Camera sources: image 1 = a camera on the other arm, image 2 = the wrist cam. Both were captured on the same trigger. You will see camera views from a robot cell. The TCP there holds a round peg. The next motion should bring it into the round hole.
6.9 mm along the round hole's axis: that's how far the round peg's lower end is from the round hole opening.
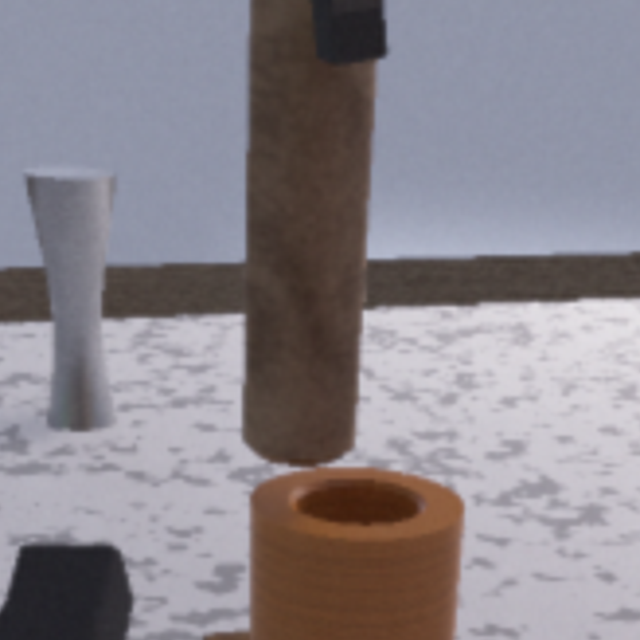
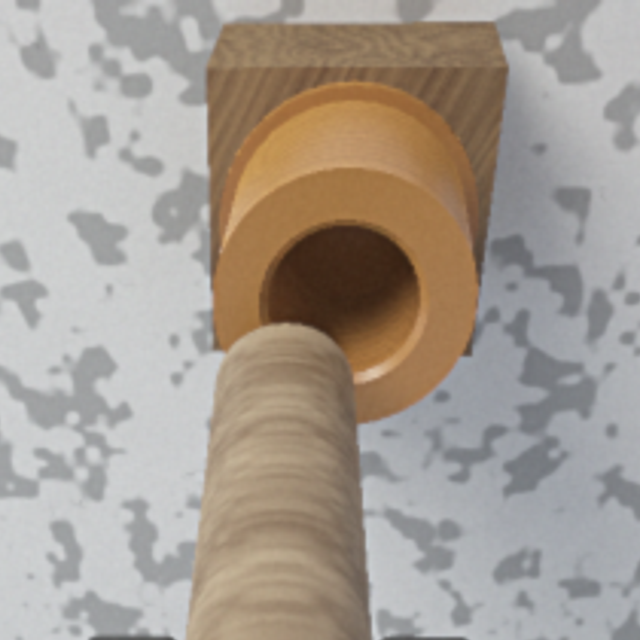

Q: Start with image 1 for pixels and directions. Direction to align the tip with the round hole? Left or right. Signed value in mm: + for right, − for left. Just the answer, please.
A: 10
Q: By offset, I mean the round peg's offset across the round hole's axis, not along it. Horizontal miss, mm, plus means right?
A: -10 mm
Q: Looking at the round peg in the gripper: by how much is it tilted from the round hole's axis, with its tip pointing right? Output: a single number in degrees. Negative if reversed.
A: -0.8
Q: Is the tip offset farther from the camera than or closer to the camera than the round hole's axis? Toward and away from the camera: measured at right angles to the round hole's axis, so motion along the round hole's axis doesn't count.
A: farther
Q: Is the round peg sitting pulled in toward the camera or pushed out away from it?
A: Pushed out away from the camera, 5 mm.
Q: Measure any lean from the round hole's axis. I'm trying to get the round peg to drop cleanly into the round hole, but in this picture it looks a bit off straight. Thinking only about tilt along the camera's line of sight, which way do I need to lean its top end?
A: Away from the camera
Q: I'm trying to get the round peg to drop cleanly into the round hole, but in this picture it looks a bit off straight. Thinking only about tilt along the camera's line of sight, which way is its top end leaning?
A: Toward the camera
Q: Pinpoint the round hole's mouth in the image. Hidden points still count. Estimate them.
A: (357, 500)
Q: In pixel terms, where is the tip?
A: (298, 450)
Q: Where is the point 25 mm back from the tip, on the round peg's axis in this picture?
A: (304, 304)
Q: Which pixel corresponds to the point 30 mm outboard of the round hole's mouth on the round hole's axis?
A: (365, 323)
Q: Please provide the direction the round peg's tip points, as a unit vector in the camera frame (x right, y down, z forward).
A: [-0.06, 0.88, 0.47]
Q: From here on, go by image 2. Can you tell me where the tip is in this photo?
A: (284, 384)
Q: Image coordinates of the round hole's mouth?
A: (343, 306)
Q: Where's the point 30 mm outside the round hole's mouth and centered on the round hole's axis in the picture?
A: (338, 407)
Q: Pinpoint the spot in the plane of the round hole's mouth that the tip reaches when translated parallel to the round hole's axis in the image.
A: (287, 362)
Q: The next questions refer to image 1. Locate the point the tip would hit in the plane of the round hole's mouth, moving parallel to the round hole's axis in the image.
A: (297, 489)
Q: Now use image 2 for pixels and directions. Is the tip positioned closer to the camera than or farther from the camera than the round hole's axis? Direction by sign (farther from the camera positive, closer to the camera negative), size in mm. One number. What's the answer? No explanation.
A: 9
